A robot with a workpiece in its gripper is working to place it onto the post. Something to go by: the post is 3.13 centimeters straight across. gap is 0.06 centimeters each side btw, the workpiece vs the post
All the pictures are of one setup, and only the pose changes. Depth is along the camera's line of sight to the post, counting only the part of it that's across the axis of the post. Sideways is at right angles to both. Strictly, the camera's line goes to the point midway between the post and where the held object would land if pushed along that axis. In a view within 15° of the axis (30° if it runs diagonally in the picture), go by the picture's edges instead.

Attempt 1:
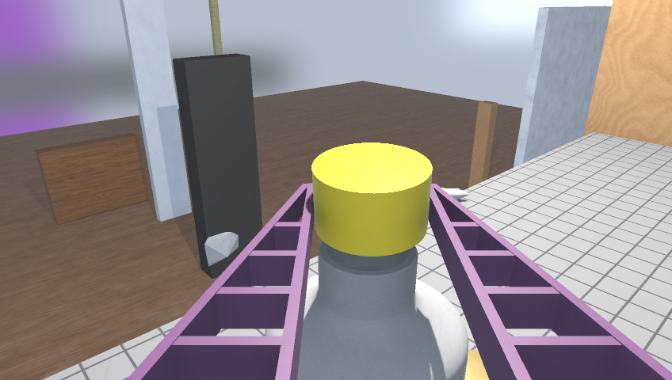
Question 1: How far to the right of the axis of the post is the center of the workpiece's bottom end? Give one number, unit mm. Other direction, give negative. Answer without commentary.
0.7

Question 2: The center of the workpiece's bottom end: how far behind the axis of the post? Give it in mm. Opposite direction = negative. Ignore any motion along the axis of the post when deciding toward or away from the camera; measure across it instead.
4.1
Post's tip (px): (367, 248)
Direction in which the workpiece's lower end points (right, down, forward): [0.02, 0.88, 0.47]
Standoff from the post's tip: 6.7 mm

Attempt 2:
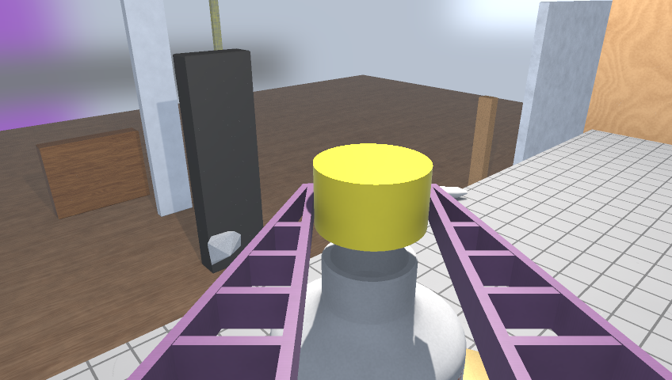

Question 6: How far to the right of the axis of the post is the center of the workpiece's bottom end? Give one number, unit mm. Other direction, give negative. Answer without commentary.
0.0

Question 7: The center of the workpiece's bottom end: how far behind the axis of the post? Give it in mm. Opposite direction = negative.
0.0
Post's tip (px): (369, 254)
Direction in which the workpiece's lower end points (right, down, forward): [0.00, 0.92, 0.40]
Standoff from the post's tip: 11.7 mm

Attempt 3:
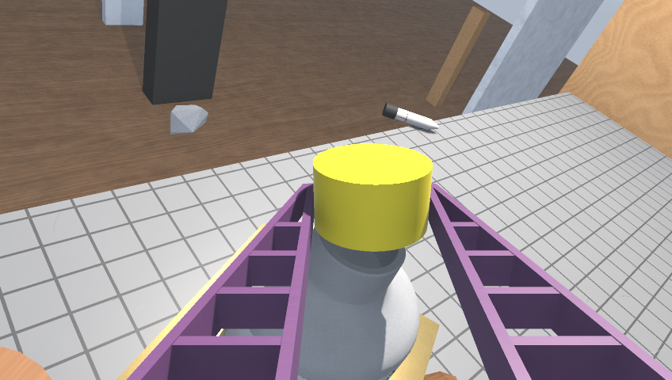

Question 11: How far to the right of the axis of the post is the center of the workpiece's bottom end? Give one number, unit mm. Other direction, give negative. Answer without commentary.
0.3

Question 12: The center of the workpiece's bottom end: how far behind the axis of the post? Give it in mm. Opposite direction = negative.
-0.5
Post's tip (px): (362, 236)
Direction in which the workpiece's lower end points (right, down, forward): [0.00, 0.92, 0.40]
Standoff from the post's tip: 7.3 mm

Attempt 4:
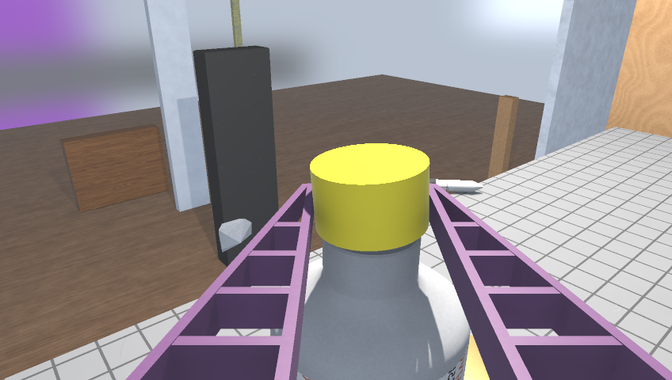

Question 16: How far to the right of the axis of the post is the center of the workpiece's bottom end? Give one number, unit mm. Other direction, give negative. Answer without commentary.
0.0

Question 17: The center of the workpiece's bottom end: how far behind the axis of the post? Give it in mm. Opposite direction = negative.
0.0
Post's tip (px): (371, 230)
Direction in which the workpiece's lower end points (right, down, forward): [0.07, 0.92, 0.39]
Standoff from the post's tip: 2.6 mm

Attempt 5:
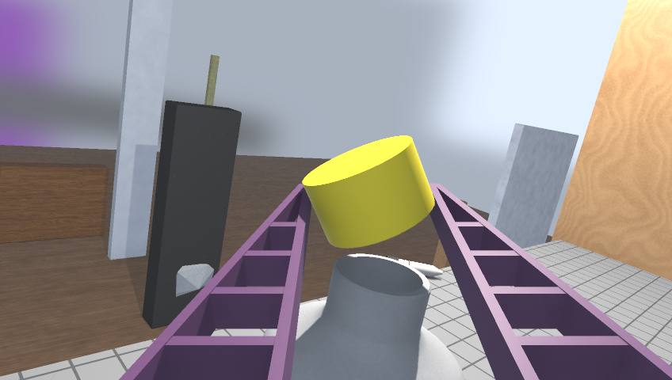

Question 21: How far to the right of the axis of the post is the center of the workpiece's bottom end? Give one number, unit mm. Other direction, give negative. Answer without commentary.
-4.5

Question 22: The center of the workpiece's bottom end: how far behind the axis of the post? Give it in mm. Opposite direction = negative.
1.7
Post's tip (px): (382, 273)
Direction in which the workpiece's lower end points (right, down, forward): [0.38, 0.89, 0.25]
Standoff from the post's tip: 16.5 mm

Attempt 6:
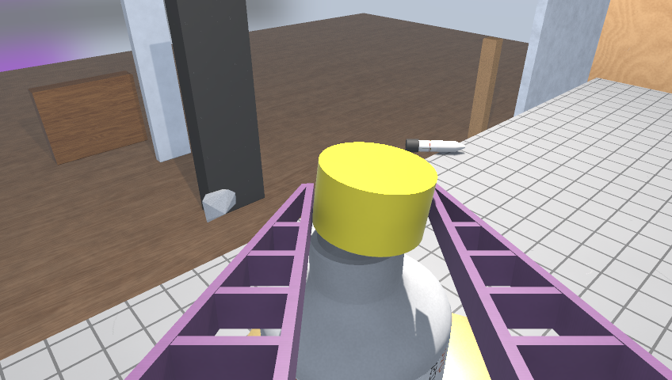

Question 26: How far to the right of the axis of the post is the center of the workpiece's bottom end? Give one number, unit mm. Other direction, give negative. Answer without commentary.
3.3

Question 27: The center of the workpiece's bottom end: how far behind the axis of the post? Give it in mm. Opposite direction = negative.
-0.2
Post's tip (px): (356, 234)
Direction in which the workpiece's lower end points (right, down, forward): [-0.12, 0.88, 0.47]
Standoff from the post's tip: 4.6 mm

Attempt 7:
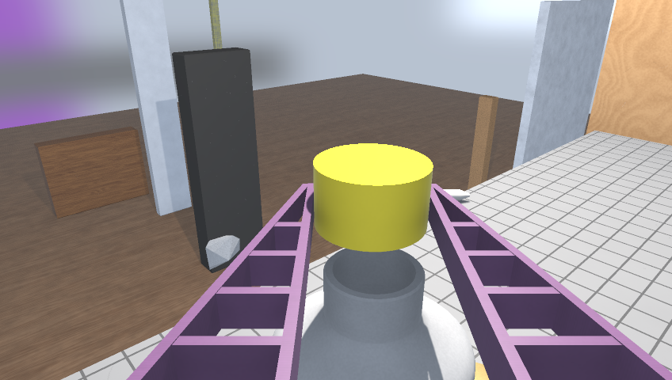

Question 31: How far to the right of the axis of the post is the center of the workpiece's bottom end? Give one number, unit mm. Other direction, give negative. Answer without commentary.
-1.7

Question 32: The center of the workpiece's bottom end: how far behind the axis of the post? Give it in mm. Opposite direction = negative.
8.2
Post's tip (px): (373, 269)
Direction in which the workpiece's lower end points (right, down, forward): [-0.01, 0.91, 0.41]
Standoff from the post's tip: 11.7 mm

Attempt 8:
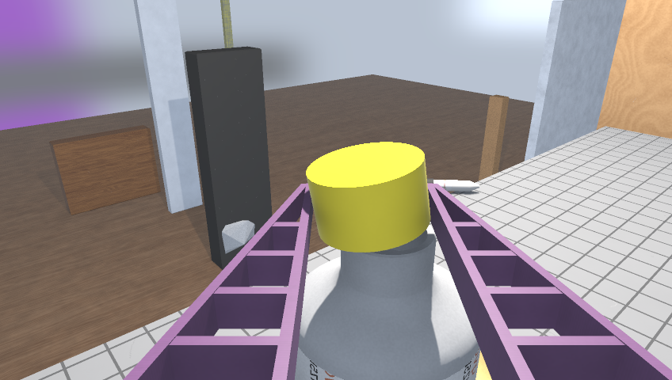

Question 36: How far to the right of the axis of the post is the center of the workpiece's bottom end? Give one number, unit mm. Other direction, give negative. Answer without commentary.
-4.7

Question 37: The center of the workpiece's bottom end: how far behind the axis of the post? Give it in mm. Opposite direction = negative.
-5.3
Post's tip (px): (388, 230)
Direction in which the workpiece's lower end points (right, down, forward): [0.17, 0.90, 0.40]
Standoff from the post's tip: 5.6 mm
